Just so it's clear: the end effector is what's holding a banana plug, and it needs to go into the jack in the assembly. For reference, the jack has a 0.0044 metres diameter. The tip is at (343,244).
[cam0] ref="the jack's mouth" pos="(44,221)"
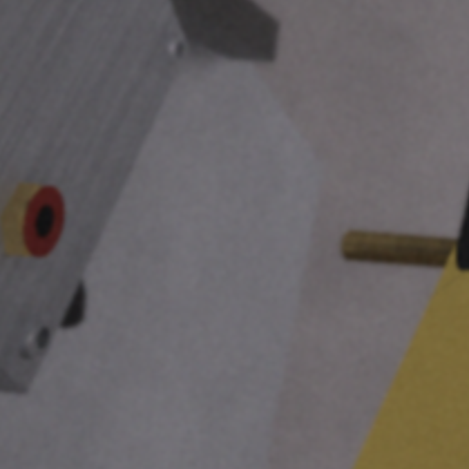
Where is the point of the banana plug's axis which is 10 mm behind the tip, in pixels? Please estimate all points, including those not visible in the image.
(421,250)
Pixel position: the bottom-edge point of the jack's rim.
(41,238)
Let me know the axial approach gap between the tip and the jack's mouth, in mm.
39 mm
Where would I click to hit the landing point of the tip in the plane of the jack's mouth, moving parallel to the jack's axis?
(42,223)
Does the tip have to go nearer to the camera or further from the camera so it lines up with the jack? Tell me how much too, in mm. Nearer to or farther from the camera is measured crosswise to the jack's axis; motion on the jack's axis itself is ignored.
0 mm
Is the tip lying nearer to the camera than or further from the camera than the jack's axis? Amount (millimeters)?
0 mm
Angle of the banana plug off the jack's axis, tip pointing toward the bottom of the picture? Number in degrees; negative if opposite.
0
